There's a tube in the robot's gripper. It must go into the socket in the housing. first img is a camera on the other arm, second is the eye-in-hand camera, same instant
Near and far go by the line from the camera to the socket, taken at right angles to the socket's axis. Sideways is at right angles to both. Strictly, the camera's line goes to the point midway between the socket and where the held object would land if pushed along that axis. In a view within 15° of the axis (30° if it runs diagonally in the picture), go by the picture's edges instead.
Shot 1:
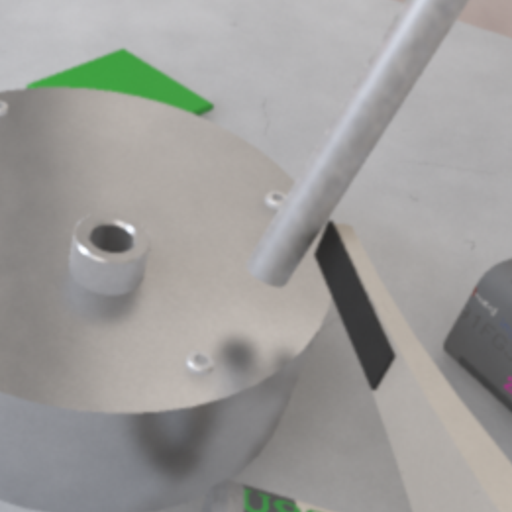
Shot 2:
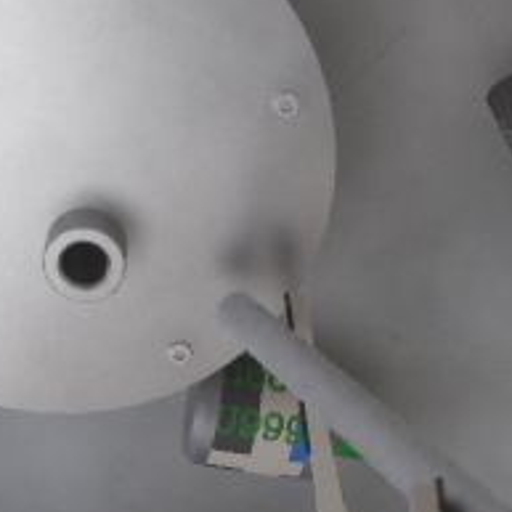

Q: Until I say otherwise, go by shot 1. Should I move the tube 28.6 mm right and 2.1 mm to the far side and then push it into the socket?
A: Not yet. That move goes the wrong way. Tilt the tube's back end 12° left and 14° to the near side, pivoting on its tip. Shift the tube 28.6 mm left and 2.1 mm to the far side. Then guide it straight in.
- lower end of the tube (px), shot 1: [266, 273]
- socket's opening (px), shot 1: [112, 236]
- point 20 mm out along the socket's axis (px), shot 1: [127, 154]
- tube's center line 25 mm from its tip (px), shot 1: [337, 158]
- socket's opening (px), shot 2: [84, 265]
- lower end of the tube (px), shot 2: [236, 312]
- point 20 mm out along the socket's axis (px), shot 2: [78, 315]
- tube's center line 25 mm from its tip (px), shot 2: [281, 351]
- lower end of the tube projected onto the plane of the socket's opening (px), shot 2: [236, 306]
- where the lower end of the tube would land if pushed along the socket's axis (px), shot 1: [262, 283]
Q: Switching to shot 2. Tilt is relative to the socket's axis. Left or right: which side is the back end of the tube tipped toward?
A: Right
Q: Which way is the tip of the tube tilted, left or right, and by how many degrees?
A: Left, 15 degrees
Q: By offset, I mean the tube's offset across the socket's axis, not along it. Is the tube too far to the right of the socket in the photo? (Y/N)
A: Y
